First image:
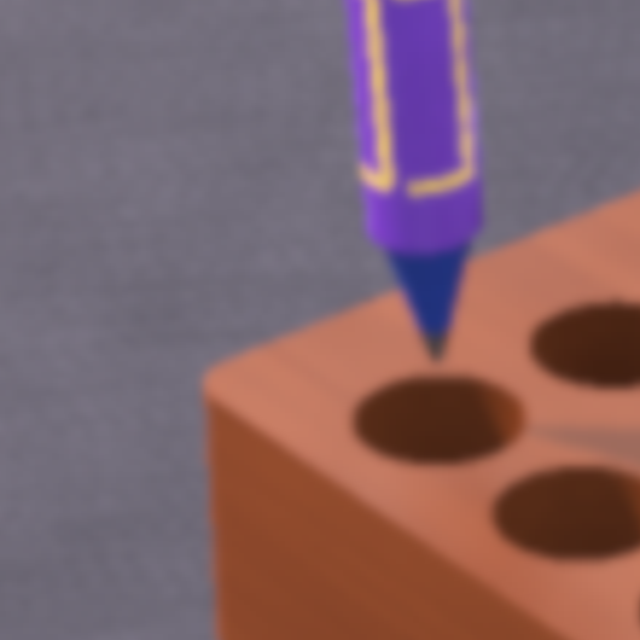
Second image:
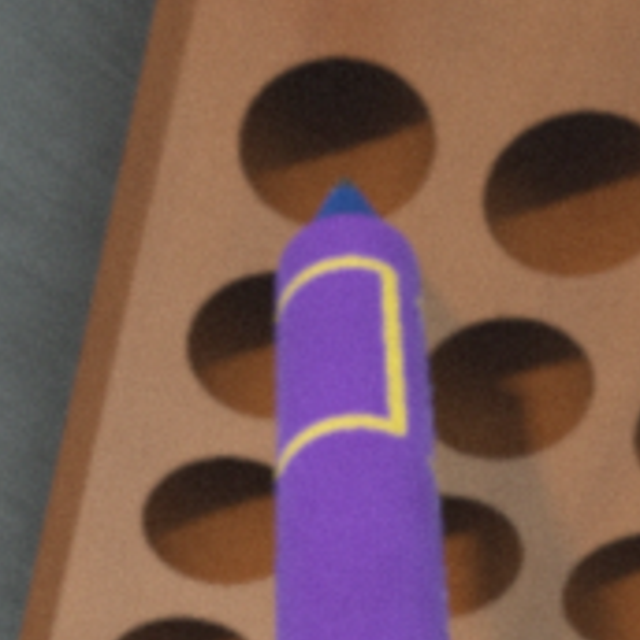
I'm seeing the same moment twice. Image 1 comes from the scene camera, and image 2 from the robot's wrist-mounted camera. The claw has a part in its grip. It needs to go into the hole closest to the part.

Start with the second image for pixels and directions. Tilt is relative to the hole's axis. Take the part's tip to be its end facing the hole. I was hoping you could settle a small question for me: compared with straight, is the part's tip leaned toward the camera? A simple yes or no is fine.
No

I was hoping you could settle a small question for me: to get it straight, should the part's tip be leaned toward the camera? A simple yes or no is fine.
Yes

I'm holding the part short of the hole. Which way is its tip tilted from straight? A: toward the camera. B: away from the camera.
B
